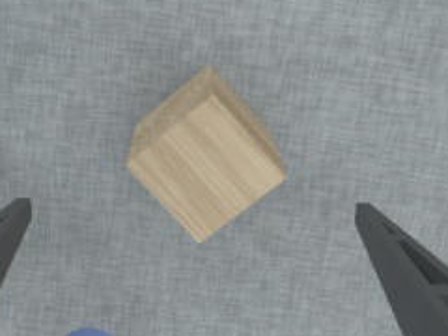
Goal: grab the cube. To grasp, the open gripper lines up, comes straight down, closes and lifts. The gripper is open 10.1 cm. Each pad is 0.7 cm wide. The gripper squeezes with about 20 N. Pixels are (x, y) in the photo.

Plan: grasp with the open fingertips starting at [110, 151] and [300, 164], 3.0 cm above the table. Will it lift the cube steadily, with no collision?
Yes
